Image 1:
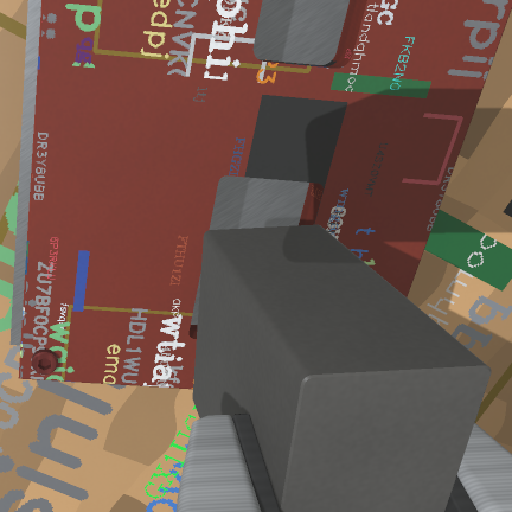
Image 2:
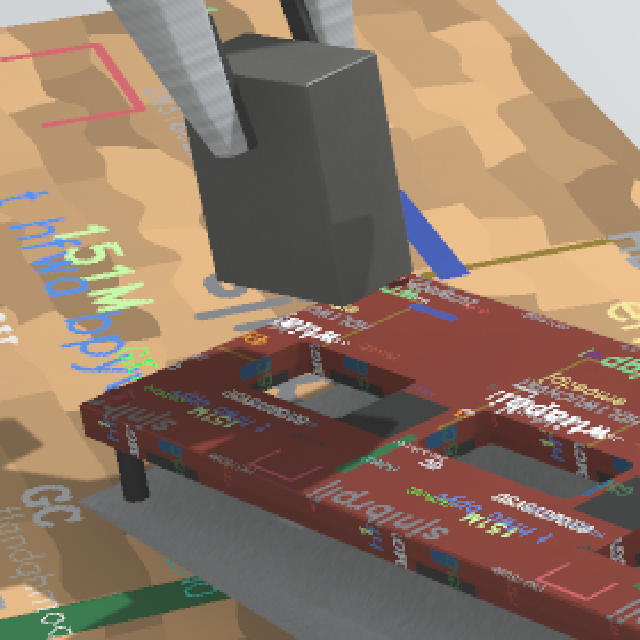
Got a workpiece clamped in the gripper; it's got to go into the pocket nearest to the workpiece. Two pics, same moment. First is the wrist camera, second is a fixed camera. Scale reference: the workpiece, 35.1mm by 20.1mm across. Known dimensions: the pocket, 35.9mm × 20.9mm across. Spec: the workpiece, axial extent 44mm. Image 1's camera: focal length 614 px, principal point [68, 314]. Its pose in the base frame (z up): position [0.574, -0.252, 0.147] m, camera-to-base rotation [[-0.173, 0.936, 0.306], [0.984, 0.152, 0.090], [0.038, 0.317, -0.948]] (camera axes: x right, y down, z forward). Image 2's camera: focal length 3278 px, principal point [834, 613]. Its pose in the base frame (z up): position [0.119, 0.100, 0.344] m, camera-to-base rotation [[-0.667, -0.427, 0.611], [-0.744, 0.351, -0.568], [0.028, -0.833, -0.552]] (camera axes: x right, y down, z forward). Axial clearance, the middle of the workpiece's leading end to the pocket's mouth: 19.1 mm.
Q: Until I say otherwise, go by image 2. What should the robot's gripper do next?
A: Roll the workpiece 7° clockwise, as seen from its rear end. Move the workpiece 2.2 mm to the left and 5.5 mm toward the viewer. Then guide it straight in.
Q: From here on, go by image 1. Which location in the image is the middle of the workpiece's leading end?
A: [252, 319]
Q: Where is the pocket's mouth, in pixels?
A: [252, 265]
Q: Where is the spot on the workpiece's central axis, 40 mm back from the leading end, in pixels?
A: [351, 473]
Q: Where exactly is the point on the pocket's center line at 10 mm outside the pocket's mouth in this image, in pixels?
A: [267, 284]
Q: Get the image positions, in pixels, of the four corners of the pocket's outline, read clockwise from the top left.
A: [219, 175], [325, 183], [281, 344], [187, 338]
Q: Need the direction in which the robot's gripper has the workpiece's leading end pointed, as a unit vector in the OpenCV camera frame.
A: [-0.04, -0.46, 0.88]
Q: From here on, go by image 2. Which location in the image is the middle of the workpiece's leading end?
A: [314, 276]
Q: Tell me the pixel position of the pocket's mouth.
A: [319, 378]
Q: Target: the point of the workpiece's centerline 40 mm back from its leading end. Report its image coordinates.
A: [278, 79]
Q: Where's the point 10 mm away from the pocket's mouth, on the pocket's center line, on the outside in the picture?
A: [311, 331]
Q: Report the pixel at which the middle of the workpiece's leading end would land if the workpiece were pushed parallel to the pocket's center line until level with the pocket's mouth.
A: [329, 366]
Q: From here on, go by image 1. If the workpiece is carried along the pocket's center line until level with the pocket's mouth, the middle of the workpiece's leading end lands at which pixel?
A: [225, 277]
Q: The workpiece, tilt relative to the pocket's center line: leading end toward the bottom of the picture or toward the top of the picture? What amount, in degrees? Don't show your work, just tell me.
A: up, 1°
